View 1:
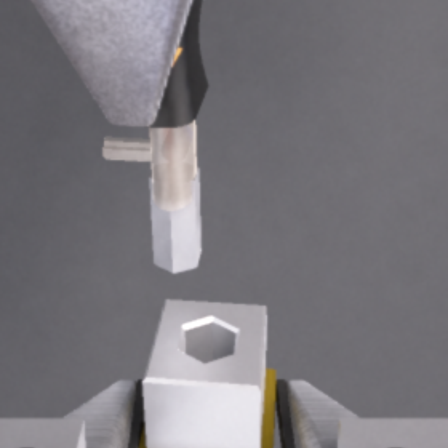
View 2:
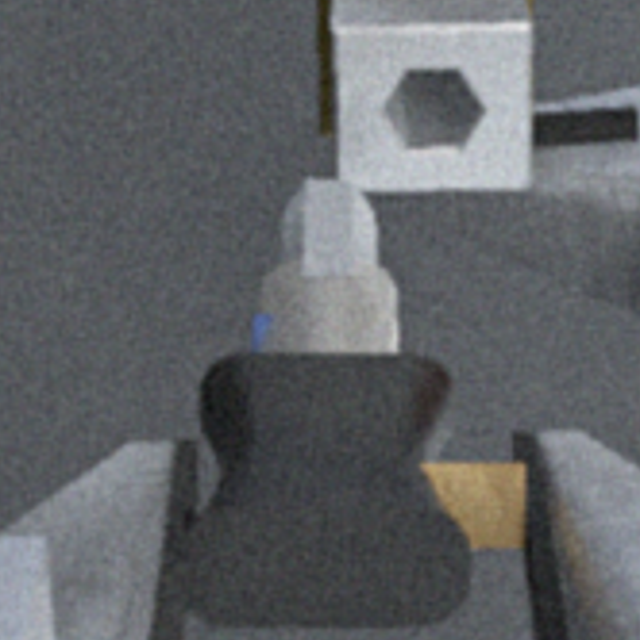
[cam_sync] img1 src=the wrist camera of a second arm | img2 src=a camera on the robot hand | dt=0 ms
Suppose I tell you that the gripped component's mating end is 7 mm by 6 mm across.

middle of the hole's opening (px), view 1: [208, 339]
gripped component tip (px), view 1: [177, 259]
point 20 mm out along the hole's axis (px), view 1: [205, 206]
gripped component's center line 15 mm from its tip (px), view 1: [174, 163]
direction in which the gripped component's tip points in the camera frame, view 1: [0.02, 0.93, 0.37]
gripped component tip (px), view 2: [328, 213]
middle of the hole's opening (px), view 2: [432, 111]
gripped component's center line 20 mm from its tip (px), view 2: [327, 369]
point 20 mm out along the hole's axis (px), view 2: [447, 245]
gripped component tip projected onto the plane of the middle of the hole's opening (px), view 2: [329, 172]
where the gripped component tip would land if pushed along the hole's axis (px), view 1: [179, 296]

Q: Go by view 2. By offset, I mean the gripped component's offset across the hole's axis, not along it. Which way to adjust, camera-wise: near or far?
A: Near.

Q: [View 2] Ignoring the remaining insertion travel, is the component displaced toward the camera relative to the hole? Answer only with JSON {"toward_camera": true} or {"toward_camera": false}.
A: {"toward_camera": false}

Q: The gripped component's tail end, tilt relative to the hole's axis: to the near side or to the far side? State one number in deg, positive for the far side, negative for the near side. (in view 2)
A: 0

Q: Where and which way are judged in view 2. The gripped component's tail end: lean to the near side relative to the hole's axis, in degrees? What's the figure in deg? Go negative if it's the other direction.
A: 0
